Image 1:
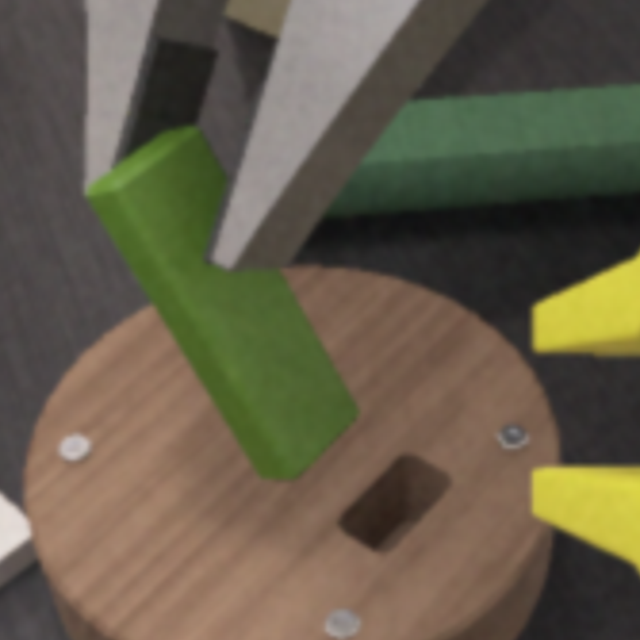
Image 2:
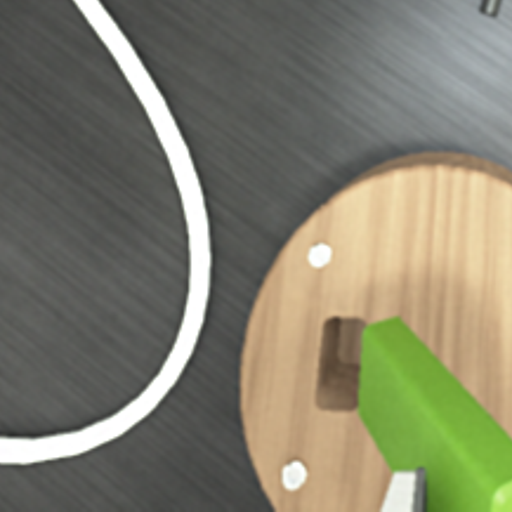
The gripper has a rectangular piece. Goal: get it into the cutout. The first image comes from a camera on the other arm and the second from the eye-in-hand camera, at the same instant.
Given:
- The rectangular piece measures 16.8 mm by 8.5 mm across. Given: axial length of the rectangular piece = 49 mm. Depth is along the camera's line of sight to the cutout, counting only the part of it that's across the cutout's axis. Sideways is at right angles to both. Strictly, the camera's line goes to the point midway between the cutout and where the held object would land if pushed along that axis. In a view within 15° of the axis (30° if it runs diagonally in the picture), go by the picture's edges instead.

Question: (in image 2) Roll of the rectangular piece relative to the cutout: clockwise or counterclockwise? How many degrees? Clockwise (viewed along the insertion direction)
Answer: counterclockwise, 2°
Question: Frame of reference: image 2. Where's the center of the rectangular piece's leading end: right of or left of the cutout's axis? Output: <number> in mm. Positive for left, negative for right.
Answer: -7.4
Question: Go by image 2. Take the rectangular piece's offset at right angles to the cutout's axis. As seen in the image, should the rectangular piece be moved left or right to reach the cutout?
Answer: Left
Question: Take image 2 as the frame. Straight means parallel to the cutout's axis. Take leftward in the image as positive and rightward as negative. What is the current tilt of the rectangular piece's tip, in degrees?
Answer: 32°
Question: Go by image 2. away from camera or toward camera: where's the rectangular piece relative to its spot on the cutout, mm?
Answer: toward camera, 9.5 mm
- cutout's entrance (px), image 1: (395, 502)
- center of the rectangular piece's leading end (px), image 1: (312, 448)
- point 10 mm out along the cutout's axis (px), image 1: (395, 461)
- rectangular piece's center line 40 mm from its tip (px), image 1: (174, 213)
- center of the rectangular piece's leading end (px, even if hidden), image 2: (378, 363)
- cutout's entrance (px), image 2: (341, 363)
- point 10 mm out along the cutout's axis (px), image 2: (328, 391)
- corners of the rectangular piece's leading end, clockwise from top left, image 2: (365, 327), (396, 318), (392, 398), (360, 411)
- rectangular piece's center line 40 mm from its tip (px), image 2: (484, 507)
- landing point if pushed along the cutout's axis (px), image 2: (389, 332)
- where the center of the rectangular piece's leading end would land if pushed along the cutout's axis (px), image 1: (317, 497)
